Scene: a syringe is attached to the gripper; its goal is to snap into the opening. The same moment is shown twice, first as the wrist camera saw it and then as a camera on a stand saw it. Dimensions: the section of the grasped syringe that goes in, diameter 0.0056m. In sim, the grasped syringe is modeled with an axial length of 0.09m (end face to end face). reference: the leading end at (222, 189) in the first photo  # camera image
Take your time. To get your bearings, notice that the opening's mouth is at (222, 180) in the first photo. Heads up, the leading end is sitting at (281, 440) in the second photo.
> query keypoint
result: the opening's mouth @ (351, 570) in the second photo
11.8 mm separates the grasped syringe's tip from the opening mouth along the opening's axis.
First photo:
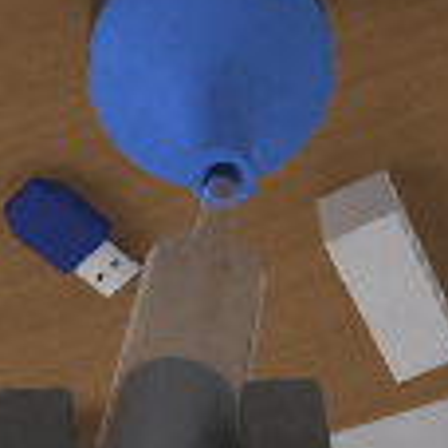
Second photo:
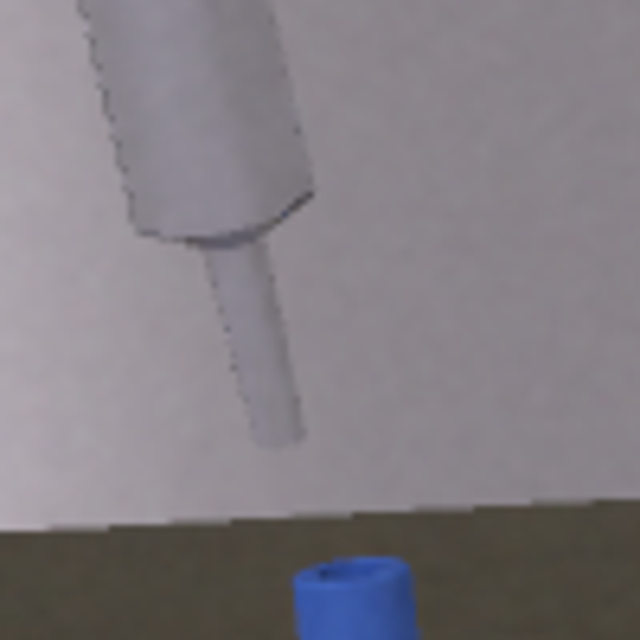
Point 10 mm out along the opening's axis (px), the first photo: (226, 215)
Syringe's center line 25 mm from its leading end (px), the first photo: (201, 291)
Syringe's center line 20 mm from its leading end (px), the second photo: (230, 229)
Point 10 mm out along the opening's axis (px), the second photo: (338, 460)
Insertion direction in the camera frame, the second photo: [0.06, 0.98, 0.21]
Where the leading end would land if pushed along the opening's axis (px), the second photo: (297, 569)
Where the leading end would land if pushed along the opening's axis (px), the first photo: (217, 148)

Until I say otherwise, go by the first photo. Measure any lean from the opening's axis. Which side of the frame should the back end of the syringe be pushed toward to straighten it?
Right

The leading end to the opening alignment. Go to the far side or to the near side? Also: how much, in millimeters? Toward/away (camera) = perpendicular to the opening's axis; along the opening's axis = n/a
5 mm to the far side

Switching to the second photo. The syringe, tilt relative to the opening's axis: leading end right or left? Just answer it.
Right

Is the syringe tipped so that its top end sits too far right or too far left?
left

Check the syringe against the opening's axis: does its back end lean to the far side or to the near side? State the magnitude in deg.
7.4 degrees to the near side

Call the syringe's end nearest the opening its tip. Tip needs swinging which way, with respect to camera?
Toward the camera.

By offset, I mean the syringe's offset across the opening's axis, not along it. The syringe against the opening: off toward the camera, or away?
away

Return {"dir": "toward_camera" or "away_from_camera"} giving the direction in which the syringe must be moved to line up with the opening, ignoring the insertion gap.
{"dir": "toward_camera"}
